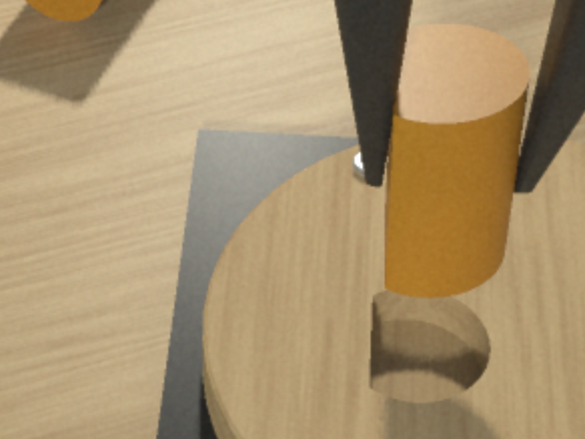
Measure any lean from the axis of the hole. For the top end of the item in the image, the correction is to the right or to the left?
right
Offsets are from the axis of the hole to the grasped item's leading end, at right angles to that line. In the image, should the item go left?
No
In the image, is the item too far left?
Yes
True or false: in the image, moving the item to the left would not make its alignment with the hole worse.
False
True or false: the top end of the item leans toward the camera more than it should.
False
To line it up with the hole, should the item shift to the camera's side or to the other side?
the camera's side
